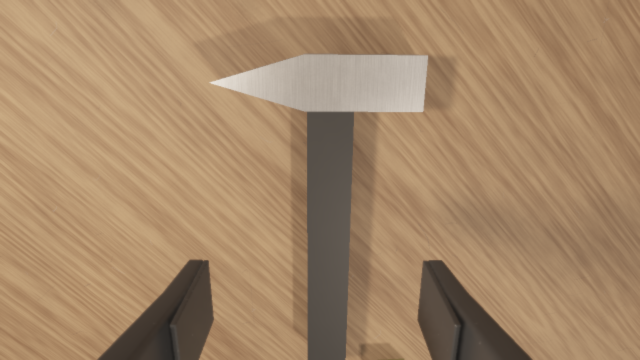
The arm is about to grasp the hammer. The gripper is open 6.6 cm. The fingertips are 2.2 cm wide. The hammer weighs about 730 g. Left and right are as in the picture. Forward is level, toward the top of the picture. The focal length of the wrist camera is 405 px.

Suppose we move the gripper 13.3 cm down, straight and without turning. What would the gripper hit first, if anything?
Nothing

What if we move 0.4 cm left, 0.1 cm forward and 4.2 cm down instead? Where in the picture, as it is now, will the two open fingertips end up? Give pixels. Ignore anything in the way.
[226, 229] and [385, 230]

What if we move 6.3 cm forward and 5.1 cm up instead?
[90, 116] and [535, 118]

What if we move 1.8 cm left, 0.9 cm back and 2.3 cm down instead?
[181, 276] and [356, 277]
